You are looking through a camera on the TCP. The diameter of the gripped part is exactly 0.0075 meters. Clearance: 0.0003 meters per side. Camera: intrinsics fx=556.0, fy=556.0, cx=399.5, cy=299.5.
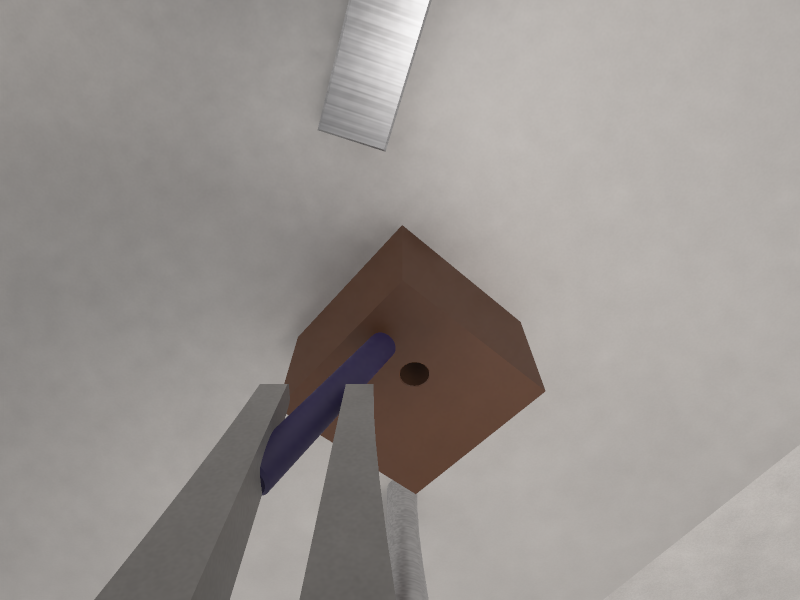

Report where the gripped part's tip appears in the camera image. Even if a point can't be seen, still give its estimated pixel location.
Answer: [383, 344]
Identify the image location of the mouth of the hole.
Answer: [414, 374]
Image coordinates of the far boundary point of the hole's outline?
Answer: [414, 386]
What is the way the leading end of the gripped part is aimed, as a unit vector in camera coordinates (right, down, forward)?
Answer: [0.39, -0.36, 0.85]
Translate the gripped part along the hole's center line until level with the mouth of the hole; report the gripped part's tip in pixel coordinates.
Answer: [383, 339]
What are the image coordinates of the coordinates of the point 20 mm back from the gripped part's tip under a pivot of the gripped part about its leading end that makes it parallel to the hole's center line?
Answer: [381, 392]
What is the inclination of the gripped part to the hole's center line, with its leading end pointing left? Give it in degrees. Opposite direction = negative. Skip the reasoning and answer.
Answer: -23
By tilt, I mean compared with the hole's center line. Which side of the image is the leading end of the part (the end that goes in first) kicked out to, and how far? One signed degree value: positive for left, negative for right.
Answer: -23°
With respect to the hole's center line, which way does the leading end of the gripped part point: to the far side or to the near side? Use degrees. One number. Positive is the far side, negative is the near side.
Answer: 6
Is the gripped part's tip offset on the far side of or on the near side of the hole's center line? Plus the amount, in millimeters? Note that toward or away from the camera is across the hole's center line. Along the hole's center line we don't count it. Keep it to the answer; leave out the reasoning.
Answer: 11.8 mm to the near side
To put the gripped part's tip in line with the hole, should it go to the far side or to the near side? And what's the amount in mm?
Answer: 11.8 mm to the far side
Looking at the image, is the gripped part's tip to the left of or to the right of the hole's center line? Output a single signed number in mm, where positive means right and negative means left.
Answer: -8.4
